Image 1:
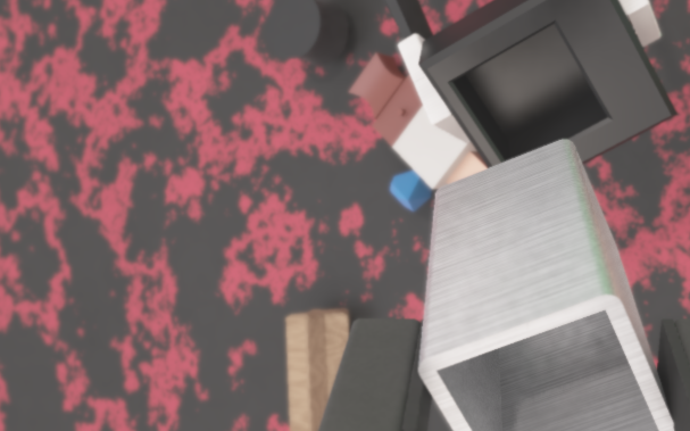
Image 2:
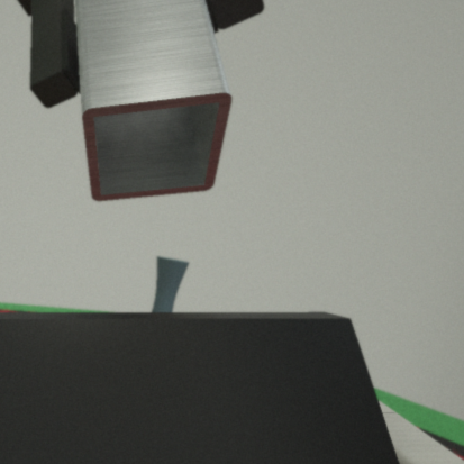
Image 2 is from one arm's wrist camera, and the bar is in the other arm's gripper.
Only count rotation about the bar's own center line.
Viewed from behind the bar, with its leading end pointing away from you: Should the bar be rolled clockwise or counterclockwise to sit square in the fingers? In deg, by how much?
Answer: Clockwise, 23°
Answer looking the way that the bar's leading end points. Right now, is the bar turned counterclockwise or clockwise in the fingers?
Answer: Counterclockwise
